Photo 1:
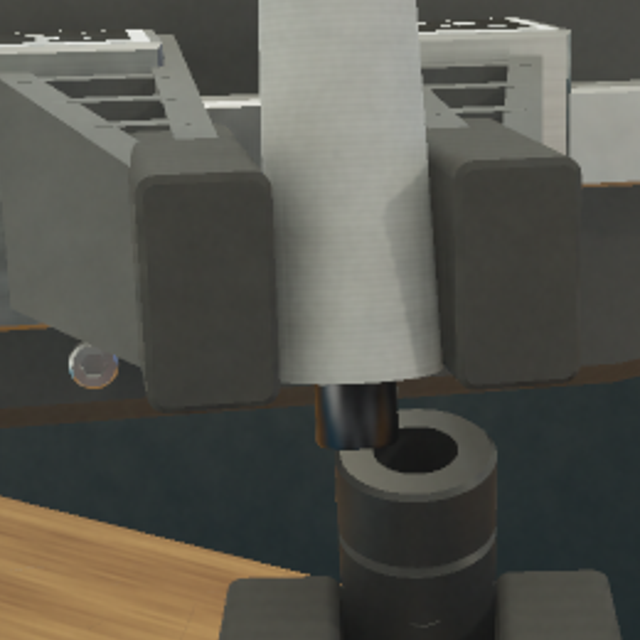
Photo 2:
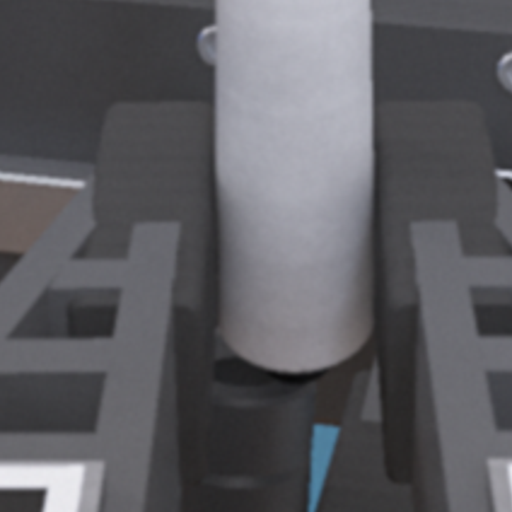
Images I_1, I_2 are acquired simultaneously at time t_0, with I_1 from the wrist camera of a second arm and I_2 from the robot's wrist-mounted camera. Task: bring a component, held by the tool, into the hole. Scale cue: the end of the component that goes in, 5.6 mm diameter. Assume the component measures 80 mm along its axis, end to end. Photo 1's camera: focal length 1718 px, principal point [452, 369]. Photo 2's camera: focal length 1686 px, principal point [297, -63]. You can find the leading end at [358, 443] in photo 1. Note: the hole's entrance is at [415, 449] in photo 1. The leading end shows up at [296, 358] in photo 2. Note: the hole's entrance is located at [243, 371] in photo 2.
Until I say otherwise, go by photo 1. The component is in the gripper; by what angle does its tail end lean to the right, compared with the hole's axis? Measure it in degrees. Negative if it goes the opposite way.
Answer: -0.9
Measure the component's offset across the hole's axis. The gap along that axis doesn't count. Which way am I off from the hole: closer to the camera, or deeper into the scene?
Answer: Closer to the camera.
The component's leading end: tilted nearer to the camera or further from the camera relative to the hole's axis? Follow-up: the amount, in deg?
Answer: 24.0 deg nearer
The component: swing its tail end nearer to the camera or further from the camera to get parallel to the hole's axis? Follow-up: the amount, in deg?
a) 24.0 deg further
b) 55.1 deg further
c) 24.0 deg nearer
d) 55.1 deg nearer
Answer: c
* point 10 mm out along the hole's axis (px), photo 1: [413, 324]
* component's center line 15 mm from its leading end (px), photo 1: [347, 223]
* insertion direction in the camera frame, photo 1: [0.01, 0.85, 0.52]
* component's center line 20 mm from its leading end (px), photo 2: [294, 155]
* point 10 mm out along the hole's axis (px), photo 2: [249, 246]
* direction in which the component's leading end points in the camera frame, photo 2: [0.01, 0.85, 0.53]
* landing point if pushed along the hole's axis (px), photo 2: [295, 373]
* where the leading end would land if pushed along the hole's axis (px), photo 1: [358, 457]
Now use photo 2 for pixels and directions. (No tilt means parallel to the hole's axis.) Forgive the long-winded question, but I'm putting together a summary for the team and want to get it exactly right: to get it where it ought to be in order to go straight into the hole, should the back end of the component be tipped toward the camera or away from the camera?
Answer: Away
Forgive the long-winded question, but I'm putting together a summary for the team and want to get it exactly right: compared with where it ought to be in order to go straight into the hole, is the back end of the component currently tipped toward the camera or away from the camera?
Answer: Toward
